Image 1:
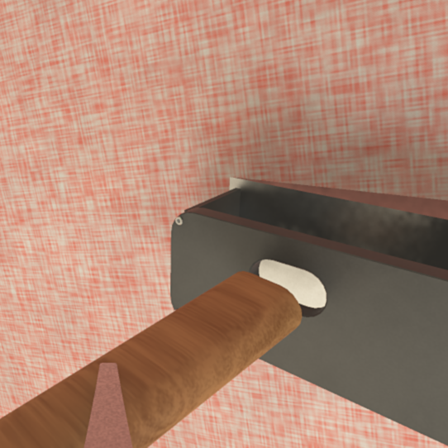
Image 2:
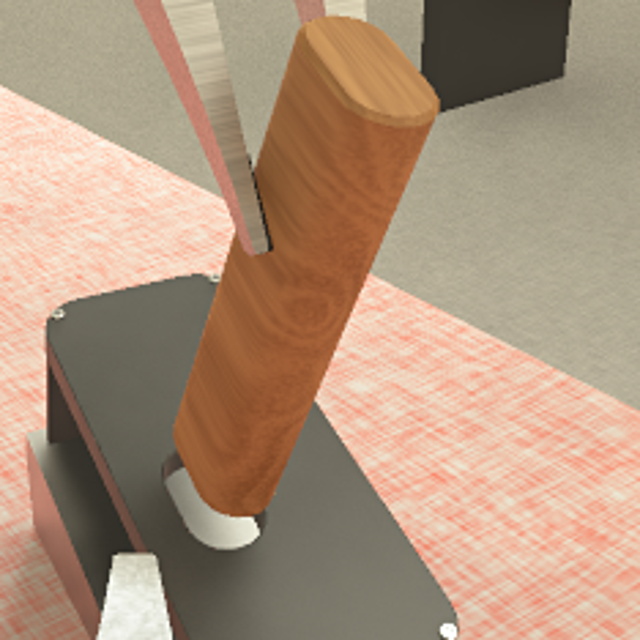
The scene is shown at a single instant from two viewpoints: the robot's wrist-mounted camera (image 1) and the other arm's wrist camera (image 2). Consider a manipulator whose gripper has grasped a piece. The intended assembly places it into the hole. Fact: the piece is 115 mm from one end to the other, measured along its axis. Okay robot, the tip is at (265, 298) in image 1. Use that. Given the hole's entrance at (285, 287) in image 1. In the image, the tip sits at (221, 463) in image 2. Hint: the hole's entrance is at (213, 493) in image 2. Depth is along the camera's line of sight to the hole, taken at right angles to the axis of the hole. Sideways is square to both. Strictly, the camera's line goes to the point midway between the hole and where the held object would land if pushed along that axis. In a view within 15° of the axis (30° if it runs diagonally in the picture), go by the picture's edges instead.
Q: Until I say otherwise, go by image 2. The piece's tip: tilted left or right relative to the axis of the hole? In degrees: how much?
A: Left, 8°
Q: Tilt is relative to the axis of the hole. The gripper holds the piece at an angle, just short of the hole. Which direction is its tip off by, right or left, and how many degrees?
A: Left, 8 degrees
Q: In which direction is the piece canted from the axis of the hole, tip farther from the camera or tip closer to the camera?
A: Farther
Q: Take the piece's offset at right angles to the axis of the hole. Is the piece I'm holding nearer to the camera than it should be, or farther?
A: It's nearer than it should be.
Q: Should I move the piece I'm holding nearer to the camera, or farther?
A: I should move it farther.
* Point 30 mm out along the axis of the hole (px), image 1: (246, 318)
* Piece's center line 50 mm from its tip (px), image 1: (174, 362)
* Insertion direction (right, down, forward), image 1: [0.70, -0.25, 0.66]
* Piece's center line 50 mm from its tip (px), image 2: (274, 319)
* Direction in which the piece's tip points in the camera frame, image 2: [-0.17, 0.72, 0.67]
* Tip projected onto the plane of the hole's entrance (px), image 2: (216, 498)
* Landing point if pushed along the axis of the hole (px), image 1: (281, 286)
